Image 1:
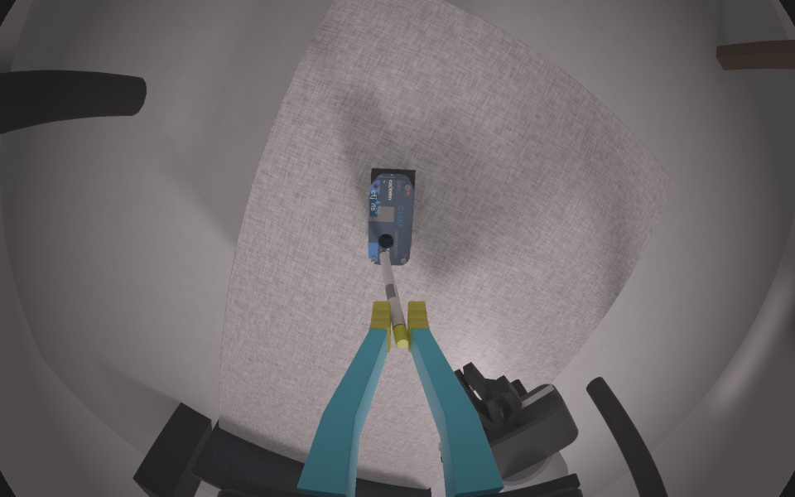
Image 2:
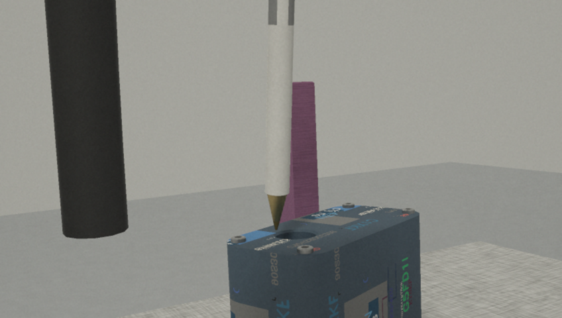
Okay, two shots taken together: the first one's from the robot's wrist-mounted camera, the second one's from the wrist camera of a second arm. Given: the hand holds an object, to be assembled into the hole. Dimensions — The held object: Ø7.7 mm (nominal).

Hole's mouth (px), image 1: (385, 241)
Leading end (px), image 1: (382, 249)
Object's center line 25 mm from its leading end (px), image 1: (385, 262)
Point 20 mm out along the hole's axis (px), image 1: (385, 249)
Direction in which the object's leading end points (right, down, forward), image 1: [-0.13, -0.40, 0.91]
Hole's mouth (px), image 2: (295, 234)
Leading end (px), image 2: (276, 229)
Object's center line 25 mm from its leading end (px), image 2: (278, 153)
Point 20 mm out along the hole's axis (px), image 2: (293, 173)
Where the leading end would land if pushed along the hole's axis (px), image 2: (276, 237)
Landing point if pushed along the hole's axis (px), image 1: (382, 248)
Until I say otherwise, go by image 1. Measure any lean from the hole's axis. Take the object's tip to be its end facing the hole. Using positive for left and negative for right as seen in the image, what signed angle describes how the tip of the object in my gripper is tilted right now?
8°
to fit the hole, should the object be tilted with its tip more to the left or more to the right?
right
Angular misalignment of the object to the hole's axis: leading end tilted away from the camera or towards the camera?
Towards
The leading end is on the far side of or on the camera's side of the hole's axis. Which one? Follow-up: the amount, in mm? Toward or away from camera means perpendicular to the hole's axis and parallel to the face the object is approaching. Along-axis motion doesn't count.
7 mm to the far side
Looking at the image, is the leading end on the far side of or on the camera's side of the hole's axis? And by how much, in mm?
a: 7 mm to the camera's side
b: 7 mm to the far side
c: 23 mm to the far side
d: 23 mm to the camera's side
b
